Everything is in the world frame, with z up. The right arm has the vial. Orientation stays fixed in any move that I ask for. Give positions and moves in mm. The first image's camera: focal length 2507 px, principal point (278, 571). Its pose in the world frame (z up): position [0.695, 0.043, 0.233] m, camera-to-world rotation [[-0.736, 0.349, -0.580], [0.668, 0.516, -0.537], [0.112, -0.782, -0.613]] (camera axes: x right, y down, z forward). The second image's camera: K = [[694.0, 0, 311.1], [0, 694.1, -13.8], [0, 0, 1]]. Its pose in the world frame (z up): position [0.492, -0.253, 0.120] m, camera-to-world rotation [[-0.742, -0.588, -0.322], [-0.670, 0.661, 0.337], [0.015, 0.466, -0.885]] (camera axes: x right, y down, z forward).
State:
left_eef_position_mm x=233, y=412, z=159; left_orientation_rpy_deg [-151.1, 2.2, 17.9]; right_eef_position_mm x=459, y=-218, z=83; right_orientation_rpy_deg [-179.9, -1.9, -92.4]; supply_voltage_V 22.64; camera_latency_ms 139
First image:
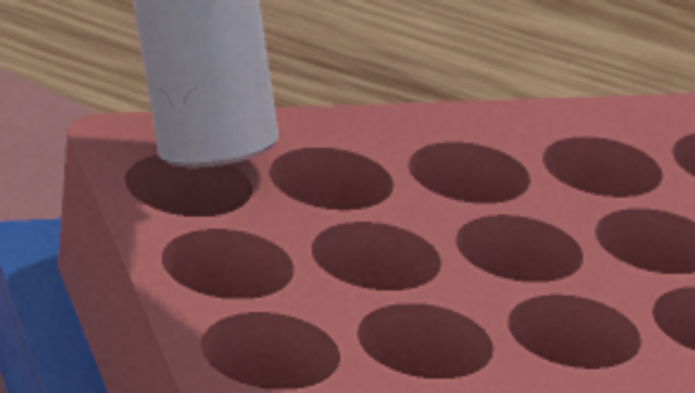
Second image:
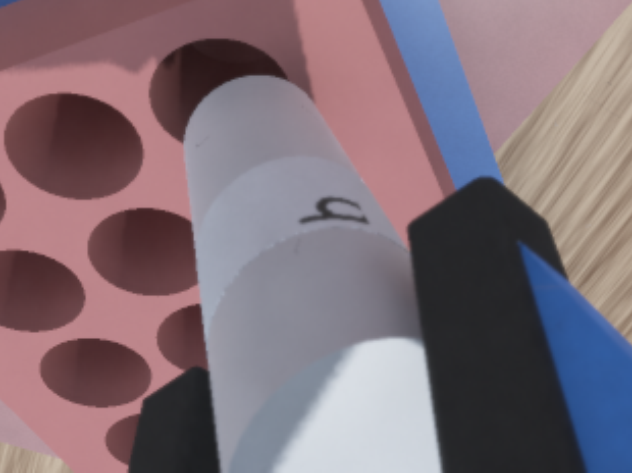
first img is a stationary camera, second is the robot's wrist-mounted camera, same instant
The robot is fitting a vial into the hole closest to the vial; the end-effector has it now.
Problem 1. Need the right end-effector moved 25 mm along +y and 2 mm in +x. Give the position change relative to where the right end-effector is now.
x=2, y=25, z=0
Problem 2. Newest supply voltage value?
22.64 V
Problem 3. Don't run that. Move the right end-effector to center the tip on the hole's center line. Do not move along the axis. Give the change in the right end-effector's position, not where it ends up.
x=6, y=0, z=0
